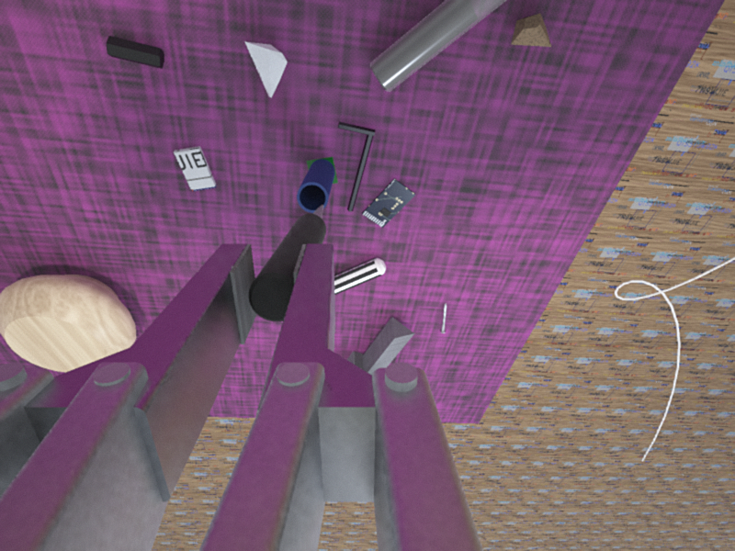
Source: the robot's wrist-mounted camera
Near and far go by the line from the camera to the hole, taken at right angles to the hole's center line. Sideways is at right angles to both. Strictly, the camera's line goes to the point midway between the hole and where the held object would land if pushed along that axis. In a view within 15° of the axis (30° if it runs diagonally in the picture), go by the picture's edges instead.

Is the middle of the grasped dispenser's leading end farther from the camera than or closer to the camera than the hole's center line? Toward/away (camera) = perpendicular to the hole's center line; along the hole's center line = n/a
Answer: Closer

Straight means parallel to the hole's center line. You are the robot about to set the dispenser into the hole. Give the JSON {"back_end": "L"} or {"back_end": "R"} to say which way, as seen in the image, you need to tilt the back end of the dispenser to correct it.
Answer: {"back_end": "R"}

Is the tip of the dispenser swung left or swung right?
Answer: It's swung right.

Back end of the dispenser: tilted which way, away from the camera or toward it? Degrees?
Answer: Toward the camera, 7°

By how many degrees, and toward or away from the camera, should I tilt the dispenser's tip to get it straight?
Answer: 7 degrees, toward the camera.

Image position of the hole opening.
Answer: x=312, y=197

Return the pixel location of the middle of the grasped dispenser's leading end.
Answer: x=322, y=206

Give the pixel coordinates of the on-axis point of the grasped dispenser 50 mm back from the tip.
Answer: x=311, y=226

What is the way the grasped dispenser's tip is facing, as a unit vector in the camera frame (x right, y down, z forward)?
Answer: [0.00, -0.34, 0.94]

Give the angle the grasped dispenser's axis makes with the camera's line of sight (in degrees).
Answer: 11 deg

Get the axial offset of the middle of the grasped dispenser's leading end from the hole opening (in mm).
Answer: 17.4 mm

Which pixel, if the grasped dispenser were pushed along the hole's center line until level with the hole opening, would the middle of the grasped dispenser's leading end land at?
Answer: x=324, y=197

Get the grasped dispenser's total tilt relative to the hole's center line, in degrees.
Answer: 7 deg
